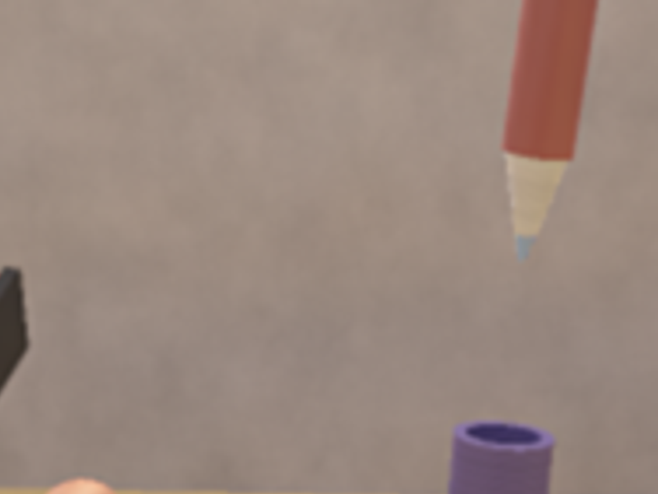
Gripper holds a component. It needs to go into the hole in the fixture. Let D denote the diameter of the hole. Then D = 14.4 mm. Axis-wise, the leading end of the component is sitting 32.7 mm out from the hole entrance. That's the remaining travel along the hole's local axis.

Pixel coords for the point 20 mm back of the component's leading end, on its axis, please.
[537, 150]

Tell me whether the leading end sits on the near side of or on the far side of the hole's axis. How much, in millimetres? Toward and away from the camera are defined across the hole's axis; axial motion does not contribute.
Can't tell exactly from this view: probably between 3.0 mm to the near side and 8.0 mm to the far side. I'd look again from closer, or from another side.

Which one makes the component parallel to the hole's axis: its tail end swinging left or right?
Left

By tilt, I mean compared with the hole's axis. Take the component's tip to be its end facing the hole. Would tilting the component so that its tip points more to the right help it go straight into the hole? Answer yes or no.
yes

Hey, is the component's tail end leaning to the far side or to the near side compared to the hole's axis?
Near side

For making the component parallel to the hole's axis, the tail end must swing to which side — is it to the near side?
No

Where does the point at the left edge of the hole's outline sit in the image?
[465, 430]

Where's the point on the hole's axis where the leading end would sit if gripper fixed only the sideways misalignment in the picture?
[519, 259]

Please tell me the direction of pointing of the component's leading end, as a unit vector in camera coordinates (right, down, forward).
[-0.13, 0.95, 0.29]

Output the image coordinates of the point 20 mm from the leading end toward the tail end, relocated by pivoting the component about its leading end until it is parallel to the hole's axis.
[531, 148]

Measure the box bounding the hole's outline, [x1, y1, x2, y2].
[465, 423, 542, 445]

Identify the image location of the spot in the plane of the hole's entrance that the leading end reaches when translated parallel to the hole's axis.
[505, 435]

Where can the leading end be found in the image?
[521, 260]

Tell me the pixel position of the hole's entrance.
[503, 434]
